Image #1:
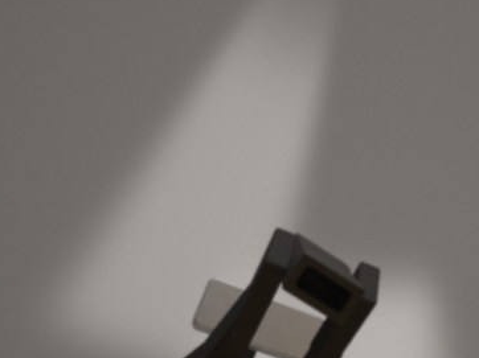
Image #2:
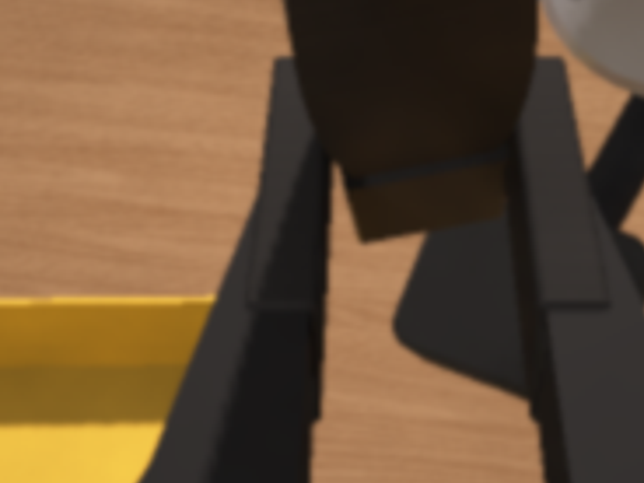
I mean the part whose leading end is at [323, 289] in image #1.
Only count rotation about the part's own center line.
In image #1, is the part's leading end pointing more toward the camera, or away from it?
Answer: Toward
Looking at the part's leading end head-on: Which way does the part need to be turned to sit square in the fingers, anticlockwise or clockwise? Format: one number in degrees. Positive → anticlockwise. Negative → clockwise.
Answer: 11
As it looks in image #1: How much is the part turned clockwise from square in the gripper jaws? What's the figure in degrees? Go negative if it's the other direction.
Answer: 11
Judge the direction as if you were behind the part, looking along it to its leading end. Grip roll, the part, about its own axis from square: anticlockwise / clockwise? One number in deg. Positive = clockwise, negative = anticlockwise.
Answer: -11
